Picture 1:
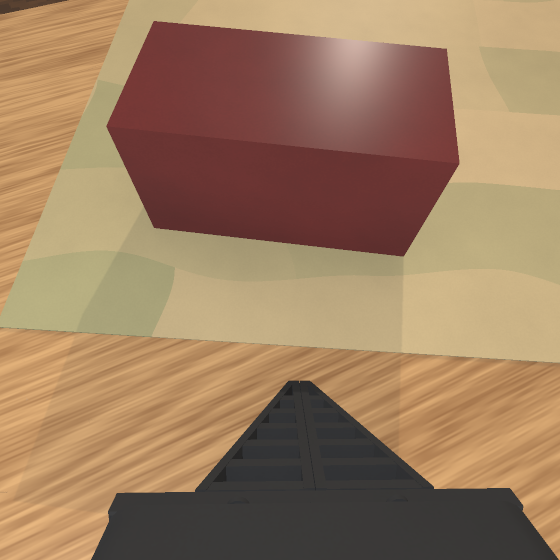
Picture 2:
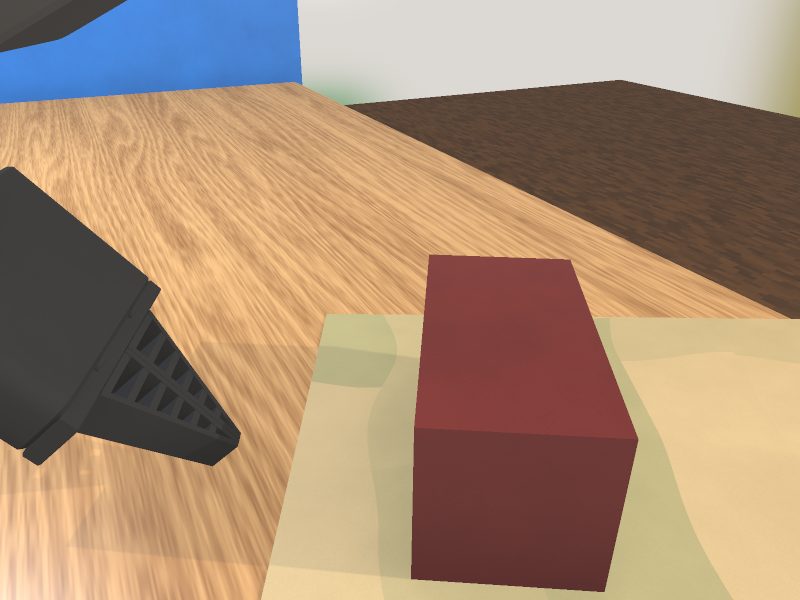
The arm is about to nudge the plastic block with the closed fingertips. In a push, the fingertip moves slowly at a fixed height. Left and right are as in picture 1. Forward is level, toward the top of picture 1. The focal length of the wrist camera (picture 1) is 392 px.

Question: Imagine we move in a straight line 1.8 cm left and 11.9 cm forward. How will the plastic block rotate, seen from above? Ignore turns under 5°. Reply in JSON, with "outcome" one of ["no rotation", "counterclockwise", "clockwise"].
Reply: {"outcome": "clockwise"}
